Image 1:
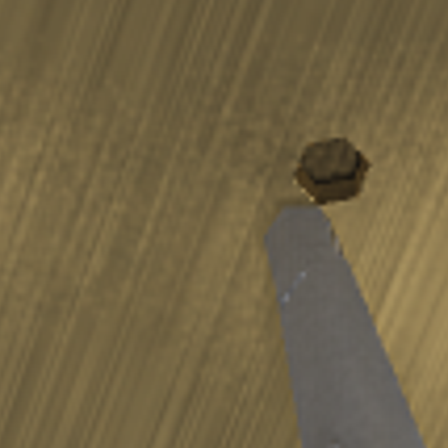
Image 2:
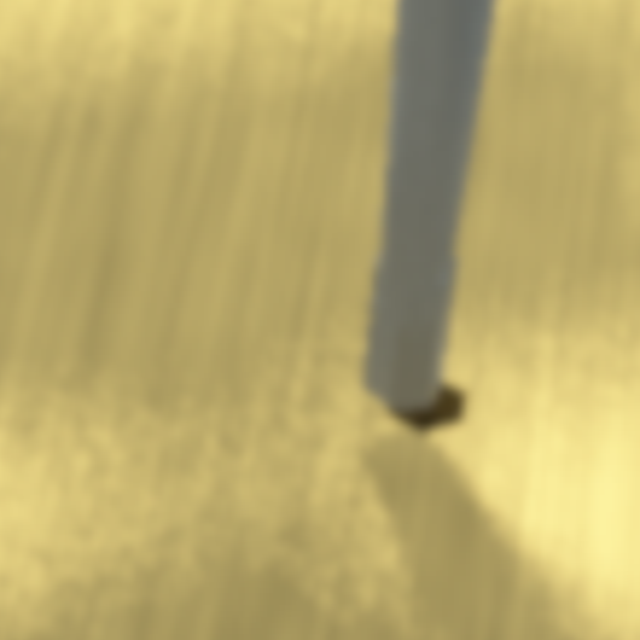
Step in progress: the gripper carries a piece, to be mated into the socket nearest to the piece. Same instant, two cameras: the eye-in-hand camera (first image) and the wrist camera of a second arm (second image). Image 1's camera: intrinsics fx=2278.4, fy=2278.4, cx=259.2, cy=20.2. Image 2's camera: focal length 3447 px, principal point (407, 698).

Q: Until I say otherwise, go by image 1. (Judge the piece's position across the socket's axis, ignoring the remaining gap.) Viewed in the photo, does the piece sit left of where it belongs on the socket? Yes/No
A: Yes
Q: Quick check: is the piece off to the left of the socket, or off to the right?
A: It's off to the left.
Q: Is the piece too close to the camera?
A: No.
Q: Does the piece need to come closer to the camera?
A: Yes.
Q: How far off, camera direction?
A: 2.6 mm too far from the camera.
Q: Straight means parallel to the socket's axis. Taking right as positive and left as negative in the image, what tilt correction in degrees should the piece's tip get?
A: 5°
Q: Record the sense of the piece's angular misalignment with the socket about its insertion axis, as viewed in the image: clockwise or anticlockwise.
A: clockwise
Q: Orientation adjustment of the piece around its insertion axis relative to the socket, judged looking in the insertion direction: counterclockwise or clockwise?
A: counterclockwise
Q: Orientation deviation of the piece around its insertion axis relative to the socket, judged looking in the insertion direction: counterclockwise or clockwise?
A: clockwise
